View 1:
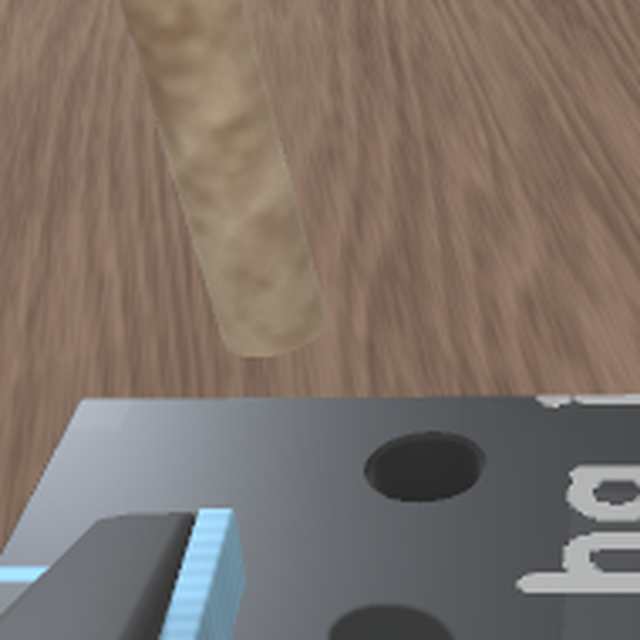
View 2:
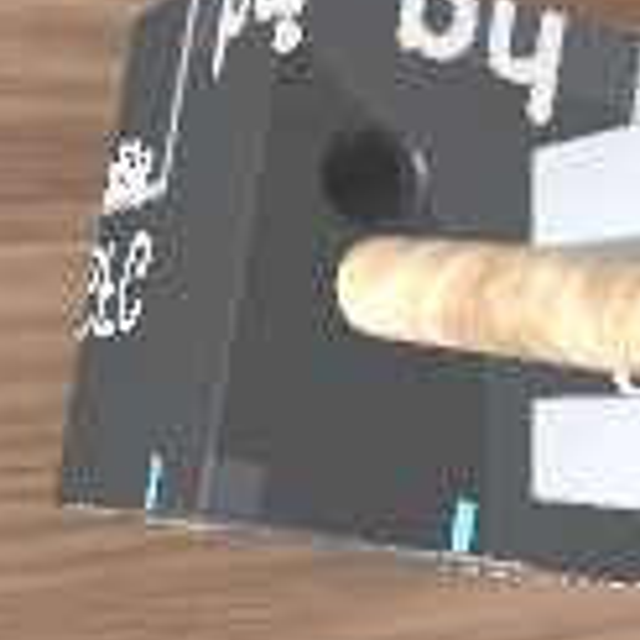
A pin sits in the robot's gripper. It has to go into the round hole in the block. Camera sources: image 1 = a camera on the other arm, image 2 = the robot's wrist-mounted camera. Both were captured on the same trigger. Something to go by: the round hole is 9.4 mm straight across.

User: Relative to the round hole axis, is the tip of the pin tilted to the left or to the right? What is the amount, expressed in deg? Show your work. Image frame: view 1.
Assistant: Tip at (275, 328)
20 mm back along its center line: (211, 104)
If it were straight, that would be at (240, 100)
The difference has a component of 29.8 px to the left
At about 13.55 px/mm, that's 29.8 / 13.55 = 2.2 mm
Its rear end leans asin(2.2 / 20) = 6° that way, so its tip points to the right
Answer: right, 6 degrees
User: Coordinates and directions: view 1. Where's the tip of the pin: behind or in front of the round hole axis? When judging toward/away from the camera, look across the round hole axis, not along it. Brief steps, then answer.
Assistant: View 1: tip at (275, 328), round hole at (425, 466)
View 2: tip at (383, 286), round hole at (373, 176)
Let g be the gap along the axis, d the offset away from view 1's camera, and s the offset to the right in view 1
s ≈ -10.8 mm
In view 1 it looks 12.4 mm out along the axis: 0.82 g + 0.57 d + 0.03 s = 12.4
In view 2 it looks -1.8 mm out along the axis: 0.41 g - 0.88 d + 0.24 s = -1.8
Solving: g = 12.2 mm, d = 4.8 mm
Answer: behind
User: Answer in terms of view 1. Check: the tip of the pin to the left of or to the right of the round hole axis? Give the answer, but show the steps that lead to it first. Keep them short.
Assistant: Tip at (275, 328), round hole at (425, 466)
Gap along the axis ≈ 12.1 mm
Pushed straight in, it lands at (294, 450)
Its miss has a component of 128.7 px to the left
Scale that way ≈ 11.9 px/mm
Offset = 128.7 / 11.9 = 10.8 mm
Answer: left
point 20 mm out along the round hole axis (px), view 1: (404, 256)
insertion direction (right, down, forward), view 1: [0.02, 0.84, 0.55]
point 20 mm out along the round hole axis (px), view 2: (468, 149)
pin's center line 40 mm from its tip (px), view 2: (610, 310)
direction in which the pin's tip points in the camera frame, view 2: [-0.52, -0.11, 0.85]
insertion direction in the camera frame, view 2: [-0.52, 0.00, 0.86]
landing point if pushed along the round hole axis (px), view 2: (329, 295)
